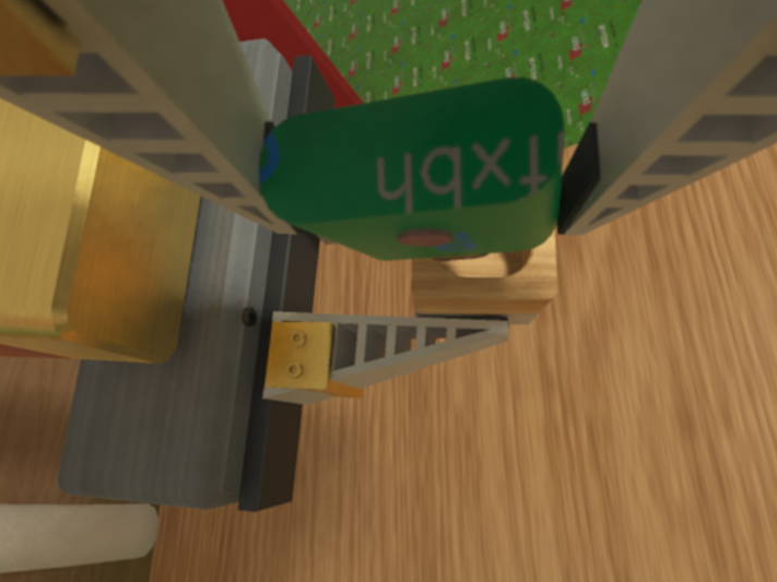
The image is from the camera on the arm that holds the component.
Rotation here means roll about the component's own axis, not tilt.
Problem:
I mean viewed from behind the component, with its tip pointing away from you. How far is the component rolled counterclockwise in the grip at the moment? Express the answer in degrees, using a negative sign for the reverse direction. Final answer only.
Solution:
2
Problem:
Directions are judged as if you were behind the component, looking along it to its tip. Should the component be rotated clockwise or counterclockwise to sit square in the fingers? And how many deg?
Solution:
clockwise, 2°
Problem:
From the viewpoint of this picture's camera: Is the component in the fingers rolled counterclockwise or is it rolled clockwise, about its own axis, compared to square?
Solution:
counterclockwise
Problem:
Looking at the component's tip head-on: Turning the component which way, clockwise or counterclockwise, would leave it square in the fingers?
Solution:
counterclockwise
